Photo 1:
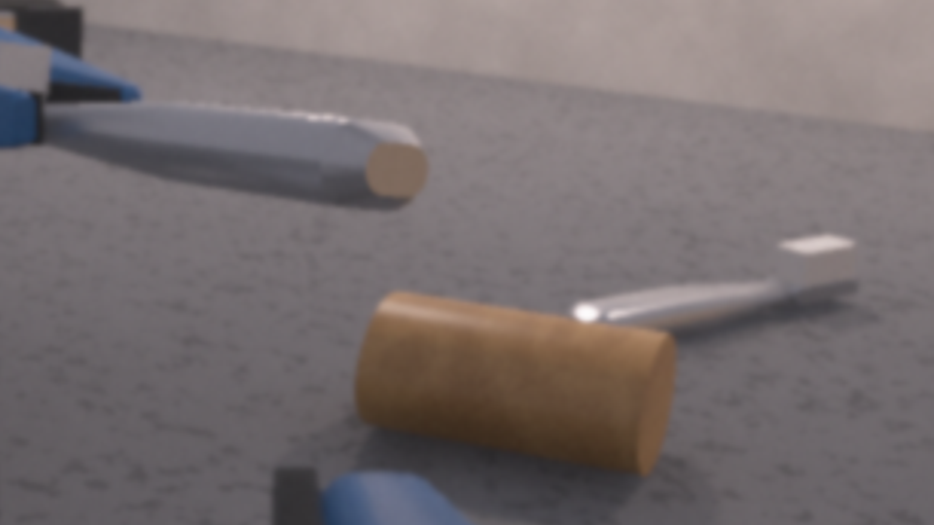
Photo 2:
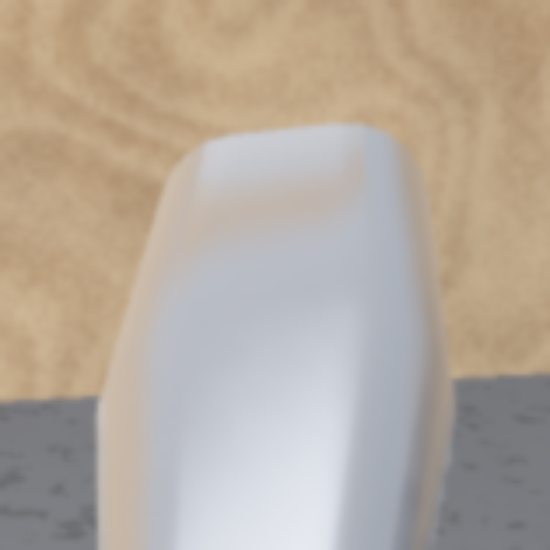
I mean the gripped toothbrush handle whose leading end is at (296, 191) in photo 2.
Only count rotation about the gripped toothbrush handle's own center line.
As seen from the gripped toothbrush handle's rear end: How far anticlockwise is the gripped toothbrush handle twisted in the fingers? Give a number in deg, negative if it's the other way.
8

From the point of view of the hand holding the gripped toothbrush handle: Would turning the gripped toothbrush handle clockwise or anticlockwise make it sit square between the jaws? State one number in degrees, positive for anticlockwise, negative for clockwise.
-8

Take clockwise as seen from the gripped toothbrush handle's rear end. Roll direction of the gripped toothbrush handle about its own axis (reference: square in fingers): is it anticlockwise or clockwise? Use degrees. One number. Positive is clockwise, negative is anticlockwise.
-8

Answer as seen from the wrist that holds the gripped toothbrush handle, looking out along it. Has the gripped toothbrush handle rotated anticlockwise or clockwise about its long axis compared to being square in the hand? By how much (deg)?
8° anticlockwise
